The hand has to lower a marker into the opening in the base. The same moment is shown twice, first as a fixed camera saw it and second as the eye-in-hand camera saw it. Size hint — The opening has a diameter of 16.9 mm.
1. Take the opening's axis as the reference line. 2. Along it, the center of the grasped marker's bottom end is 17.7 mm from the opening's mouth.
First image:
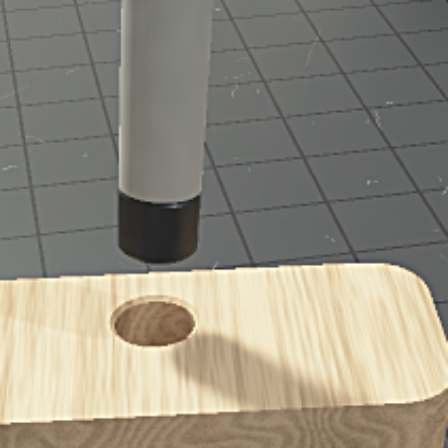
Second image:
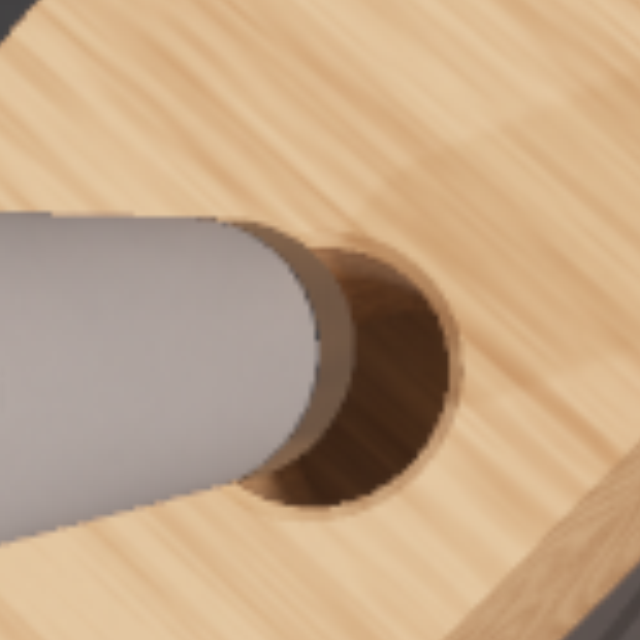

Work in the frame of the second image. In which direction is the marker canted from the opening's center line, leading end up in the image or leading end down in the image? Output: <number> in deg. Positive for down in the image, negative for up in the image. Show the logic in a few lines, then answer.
Leading end at (224, 351)
30 mm back along its center line: (107, 364)
If it were straight, that would be at (99, 288)
The difference has a component of 75.8 px down in the image
At about 18.63 px/mm, that's 75.8 / 18.63 = 4.1 mm
Its tail end leans asin(4.1 / 30) = 8° that way, so its leading end points up in the image
=> -8
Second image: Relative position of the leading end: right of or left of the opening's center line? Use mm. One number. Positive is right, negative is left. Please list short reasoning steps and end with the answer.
Leading end at (224, 351), opening at (313, 376)
Gap along the axis ≈ 17.7 mm
Pushed straight in, it lands at (286, 381)
Its miss has a component of 27.4 px left
Scale that way ≈ 15.54 px/mm
Offset = 27.4 / 15.54 = 1.8 mm
=> -1.8
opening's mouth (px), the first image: (154, 320)
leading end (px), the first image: (157, 248)
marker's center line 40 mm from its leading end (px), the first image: (166, 39)
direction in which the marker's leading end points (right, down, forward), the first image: [-0.06, 0.79, 0.61]
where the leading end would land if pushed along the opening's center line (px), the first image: (161, 323)
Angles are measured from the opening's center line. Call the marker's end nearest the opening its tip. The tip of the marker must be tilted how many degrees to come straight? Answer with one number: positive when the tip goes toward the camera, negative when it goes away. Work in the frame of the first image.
-6°
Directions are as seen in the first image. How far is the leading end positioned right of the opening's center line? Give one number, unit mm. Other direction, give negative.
1.4
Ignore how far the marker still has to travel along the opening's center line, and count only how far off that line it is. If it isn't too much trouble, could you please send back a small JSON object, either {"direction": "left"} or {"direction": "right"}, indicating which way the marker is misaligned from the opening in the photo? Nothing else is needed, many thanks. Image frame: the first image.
{"direction": "right"}
